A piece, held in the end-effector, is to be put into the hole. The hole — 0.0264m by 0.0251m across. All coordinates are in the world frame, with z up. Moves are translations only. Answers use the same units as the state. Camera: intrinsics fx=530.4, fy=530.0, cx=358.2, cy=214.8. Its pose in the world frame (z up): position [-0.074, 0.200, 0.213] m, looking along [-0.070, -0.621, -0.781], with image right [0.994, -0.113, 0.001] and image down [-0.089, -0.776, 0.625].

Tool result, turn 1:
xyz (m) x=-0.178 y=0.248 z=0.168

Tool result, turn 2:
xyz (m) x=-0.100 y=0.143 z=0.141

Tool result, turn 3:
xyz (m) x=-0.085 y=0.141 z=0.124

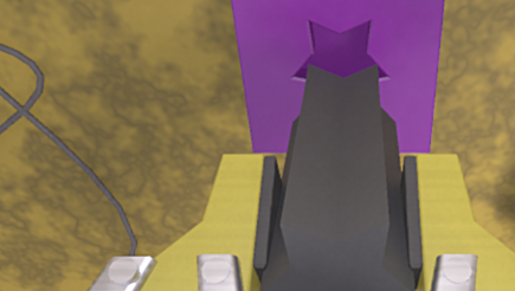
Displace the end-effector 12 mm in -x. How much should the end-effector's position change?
x=-0.012 y=0.000 z=0.000

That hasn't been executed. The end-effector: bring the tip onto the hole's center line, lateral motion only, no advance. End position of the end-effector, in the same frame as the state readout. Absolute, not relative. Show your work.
Now at x=-0.085 y=0.141 z=0.124
Move by x=-0.001 y=0.002 z=0.000
x: -0.085 - 0.001 = -0.086
y: 0.141 + 0.002 = 0.143
z: 0.124 + 0.000 = 0.124
Final answer: x=-0.086 y=0.143 z=0.124

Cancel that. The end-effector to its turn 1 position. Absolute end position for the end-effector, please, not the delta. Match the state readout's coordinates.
x=-0.178 y=0.248 z=0.168
